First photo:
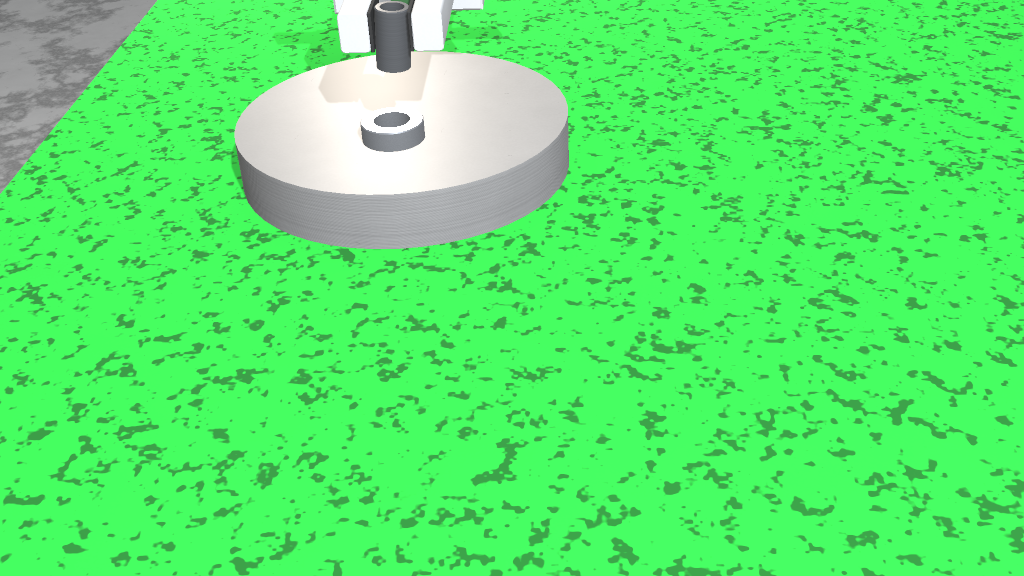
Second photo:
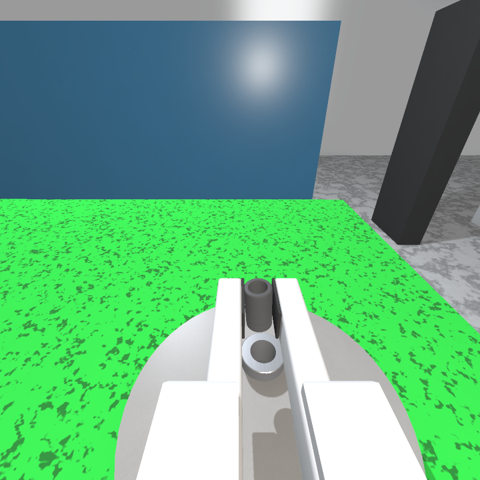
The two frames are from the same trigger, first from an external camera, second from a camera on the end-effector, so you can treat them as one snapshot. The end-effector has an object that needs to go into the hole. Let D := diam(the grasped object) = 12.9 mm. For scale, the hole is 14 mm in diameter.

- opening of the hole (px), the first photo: (391,119)
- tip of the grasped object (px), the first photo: (393,66)
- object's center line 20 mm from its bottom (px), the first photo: (392,14)
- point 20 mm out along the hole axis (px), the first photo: (386,70)
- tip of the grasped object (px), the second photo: (259,321)
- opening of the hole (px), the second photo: (263,351)
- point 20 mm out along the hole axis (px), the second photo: (265,326)
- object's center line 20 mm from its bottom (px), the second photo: (257,291)
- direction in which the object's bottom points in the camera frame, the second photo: [0.07, 0.86, 0.51]
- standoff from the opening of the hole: 22.2 mm
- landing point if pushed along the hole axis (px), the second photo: (257,349)
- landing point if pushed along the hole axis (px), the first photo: (399,120)

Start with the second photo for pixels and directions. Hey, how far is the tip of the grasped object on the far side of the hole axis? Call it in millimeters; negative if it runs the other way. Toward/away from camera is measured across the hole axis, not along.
0.6

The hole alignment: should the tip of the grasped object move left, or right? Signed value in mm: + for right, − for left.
3.1

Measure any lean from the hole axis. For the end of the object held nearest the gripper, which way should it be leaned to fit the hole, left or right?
right

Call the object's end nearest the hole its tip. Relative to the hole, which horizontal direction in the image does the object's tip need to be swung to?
Left
